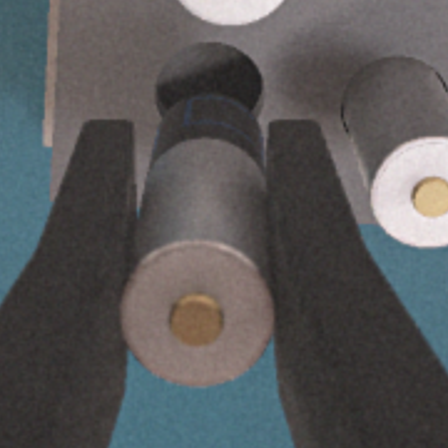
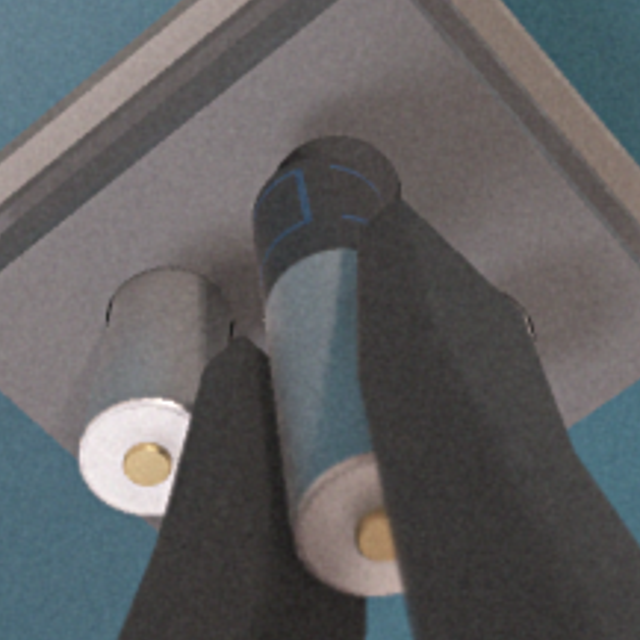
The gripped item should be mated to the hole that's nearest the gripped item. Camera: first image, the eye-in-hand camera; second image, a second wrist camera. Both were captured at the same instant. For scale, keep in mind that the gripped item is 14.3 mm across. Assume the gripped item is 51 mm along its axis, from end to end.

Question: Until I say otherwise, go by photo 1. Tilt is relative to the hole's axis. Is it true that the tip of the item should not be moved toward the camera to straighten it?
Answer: No
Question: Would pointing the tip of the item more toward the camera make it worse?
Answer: No
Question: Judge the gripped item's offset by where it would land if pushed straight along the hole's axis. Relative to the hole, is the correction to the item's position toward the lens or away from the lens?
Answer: Toward the lens
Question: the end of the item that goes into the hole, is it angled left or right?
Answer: right
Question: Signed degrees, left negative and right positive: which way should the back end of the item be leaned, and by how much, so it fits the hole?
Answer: +2°
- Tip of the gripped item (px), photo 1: (209, 144)
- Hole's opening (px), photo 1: (210, 94)
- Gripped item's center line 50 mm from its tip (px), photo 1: (196, 316)
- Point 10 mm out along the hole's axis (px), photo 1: (210, 122)
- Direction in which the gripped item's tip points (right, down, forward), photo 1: [0.03, -0.19, 0.98]
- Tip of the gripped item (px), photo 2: (317, 214)
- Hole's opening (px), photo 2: (335, 196)
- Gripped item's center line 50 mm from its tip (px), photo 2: (385, 528)
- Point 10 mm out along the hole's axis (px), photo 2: (338, 236)
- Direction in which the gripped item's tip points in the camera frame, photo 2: [-0.13, -0.42, 0.90]
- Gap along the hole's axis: 0.0097 m
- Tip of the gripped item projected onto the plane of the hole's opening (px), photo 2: (316, 176)
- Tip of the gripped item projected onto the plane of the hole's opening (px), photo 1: (208, 116)
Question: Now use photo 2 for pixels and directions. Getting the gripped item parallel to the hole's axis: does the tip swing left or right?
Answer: Right
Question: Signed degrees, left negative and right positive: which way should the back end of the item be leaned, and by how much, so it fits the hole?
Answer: -5°
